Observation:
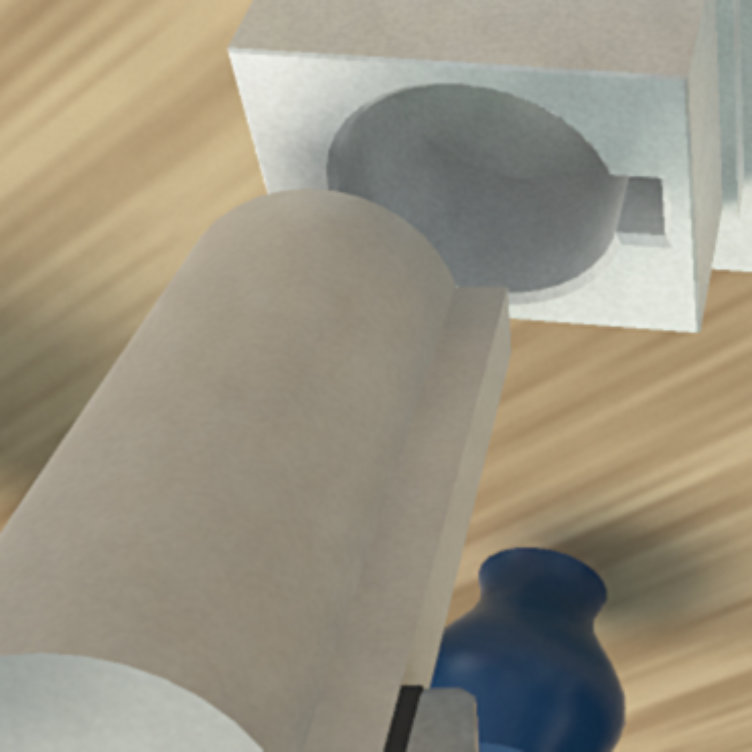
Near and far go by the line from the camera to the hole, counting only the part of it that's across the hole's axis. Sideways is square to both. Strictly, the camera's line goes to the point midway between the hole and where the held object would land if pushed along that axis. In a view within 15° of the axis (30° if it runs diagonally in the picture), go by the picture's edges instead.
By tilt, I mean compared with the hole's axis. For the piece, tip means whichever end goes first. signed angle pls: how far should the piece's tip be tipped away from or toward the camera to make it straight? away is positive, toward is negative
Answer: -21°

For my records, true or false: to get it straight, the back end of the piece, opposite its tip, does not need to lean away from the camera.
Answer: False

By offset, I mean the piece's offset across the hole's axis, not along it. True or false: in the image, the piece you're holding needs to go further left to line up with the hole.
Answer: False

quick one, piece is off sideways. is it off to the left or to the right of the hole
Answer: to the left

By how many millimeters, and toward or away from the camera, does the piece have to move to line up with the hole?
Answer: 12.7 mm toward the camera.

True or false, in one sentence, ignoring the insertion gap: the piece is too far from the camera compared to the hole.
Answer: True, it is too far from the camera.

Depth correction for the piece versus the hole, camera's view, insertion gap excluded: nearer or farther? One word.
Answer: nearer
